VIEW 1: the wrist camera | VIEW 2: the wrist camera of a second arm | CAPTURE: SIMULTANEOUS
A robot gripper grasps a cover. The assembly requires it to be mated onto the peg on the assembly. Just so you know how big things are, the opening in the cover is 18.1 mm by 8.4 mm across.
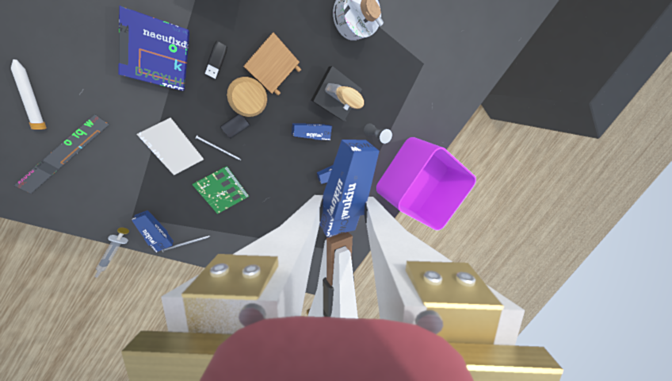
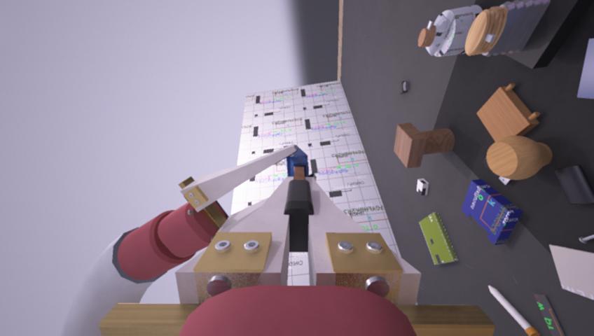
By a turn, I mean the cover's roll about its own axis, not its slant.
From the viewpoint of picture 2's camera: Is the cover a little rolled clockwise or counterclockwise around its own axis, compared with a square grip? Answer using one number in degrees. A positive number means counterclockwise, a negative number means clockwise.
-30

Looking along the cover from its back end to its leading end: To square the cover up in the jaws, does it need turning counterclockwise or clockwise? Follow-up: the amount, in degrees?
30° clockwise

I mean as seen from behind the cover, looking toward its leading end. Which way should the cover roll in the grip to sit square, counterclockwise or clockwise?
clockwise

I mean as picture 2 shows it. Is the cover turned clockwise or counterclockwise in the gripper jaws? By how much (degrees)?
30° clockwise
